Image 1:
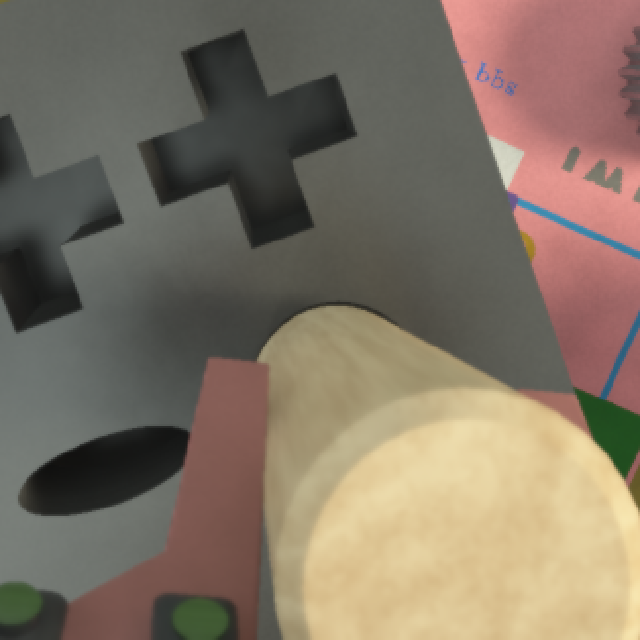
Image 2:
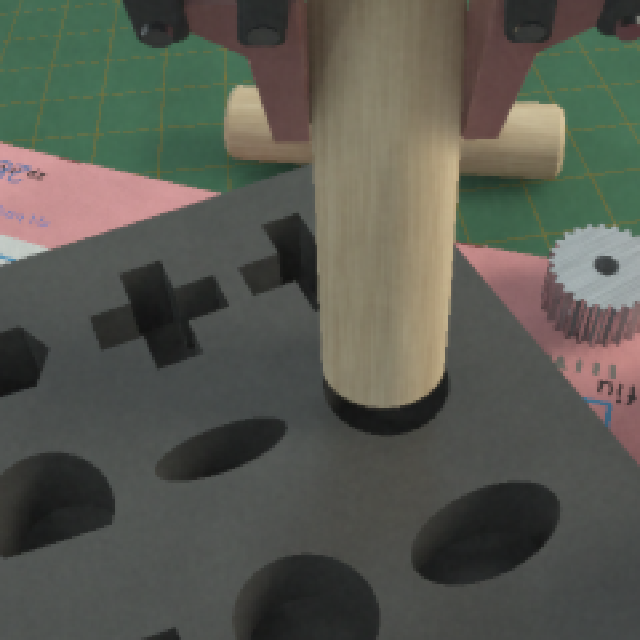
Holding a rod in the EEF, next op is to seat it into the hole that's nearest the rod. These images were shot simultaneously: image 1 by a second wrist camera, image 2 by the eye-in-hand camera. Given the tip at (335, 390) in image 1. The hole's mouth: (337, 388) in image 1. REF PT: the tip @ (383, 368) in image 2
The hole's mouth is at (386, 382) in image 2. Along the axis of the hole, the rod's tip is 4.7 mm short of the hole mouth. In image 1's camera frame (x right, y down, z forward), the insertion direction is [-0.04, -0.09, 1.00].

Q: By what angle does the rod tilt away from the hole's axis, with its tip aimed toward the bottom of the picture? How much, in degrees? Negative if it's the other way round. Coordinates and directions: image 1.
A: 8

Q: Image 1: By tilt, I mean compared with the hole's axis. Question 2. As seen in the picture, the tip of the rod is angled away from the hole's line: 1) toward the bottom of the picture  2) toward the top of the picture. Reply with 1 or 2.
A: 1

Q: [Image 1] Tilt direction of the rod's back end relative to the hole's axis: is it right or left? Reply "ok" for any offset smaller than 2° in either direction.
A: ok

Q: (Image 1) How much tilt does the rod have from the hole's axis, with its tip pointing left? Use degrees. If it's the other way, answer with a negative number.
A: 1
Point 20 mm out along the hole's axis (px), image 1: (346, 420)
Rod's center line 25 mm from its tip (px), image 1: (349, 410)
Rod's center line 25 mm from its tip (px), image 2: (384, 285)
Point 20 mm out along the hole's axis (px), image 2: (388, 329)
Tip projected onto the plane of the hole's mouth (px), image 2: (382, 379)
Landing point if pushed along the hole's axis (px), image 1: (333, 382)

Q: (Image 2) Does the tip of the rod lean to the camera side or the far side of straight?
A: It leans to the camera side, by 8°.
